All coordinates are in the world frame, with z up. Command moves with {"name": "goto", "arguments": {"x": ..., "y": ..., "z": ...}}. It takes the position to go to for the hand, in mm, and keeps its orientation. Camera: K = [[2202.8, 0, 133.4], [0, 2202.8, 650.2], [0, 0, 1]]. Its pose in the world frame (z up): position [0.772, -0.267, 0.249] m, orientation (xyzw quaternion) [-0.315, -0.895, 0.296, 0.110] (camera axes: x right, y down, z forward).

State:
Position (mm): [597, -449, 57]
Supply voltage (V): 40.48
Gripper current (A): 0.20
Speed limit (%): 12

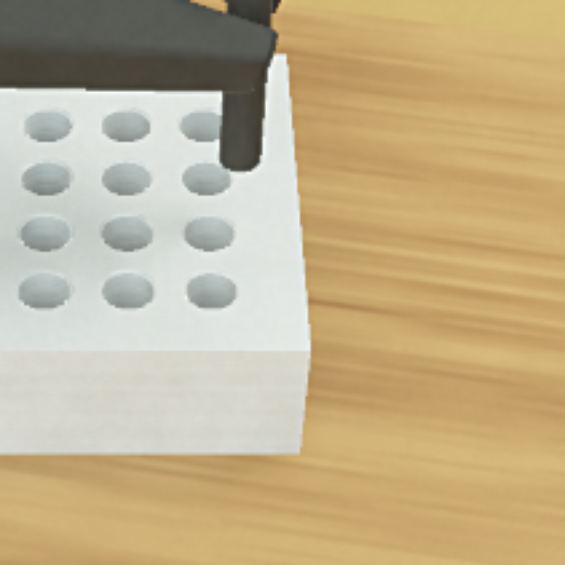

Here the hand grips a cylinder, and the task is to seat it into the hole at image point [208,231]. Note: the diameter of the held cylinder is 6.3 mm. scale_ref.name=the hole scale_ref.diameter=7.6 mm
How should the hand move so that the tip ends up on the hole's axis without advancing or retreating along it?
{"name": "goto", "arguments": {"x": 603, "y": -449, "z": 57}}
